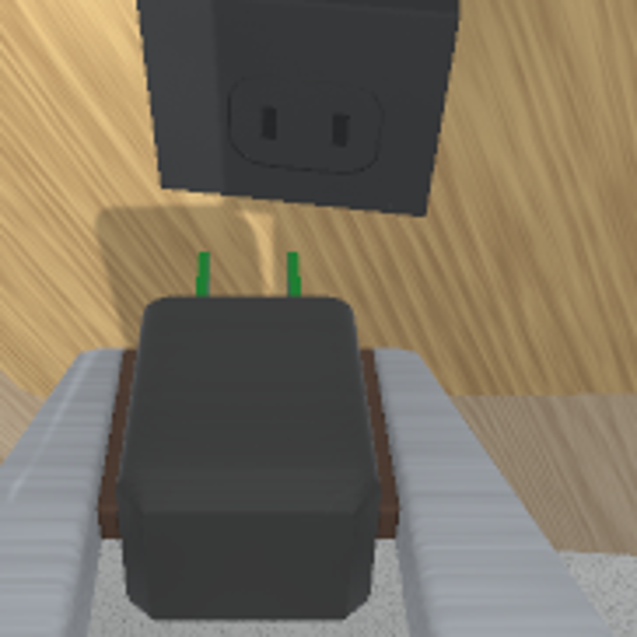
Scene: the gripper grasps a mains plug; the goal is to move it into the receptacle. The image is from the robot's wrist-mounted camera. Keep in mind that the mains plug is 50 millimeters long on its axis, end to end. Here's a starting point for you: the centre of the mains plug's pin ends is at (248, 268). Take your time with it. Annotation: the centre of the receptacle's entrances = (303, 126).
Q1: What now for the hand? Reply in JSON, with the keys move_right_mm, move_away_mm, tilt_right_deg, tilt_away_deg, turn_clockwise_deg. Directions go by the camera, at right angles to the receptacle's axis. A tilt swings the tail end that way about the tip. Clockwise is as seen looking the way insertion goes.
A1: {"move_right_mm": 4.2, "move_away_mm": 4.9, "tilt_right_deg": -8, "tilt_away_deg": 16, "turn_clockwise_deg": 0}
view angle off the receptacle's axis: 43 deg
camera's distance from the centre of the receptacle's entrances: 16.4 cm
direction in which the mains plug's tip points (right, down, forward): [0.00, -0.52, 0.86]
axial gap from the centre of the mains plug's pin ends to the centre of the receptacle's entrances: 36.8 mm
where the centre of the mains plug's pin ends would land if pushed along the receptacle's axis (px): (284, 101)
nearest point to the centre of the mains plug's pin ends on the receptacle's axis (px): (272, 293)
